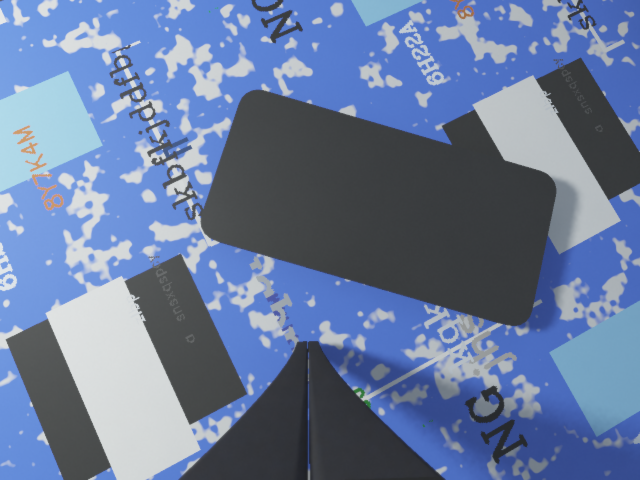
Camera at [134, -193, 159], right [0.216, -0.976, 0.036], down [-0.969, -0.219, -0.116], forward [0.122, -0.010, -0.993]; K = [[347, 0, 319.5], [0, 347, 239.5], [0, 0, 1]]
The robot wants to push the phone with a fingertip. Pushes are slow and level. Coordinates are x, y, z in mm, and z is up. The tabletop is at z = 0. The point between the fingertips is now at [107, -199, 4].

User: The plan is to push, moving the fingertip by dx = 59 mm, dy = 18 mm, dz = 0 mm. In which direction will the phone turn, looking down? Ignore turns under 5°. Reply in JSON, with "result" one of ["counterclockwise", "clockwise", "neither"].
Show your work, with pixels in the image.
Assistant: The push goes from [307, 344] to [297, 206].
In the image, it goes mostly up.
The center of mass is at [380, 206].
The push's line passes left of the center of mass.
Pushing up, left of the center of mass, turns it clockwise.
Answer: {"result": "clockwise"}

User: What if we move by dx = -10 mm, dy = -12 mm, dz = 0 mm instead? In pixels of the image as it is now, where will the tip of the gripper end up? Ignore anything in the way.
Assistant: [329, 373]

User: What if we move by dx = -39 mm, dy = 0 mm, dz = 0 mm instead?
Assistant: [287, 439]
